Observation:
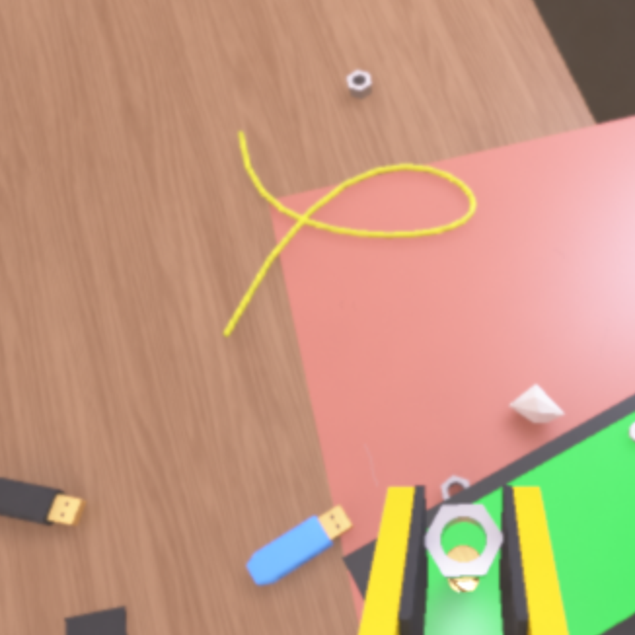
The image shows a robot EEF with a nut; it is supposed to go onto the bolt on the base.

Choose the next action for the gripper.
Move the nut 2.7 mm down in the image. Then push it straight on.
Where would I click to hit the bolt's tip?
(463, 563)
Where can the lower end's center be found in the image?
(463, 544)
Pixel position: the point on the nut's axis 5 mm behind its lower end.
(463, 540)
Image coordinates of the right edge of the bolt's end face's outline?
(481, 563)
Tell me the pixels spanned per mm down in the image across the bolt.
4.9
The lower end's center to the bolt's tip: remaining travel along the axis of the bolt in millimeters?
Can't tell exactly from nearly end-on: about 4 to 17 mm. A side view would help.
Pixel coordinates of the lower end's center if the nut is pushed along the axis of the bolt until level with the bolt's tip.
(464, 550)
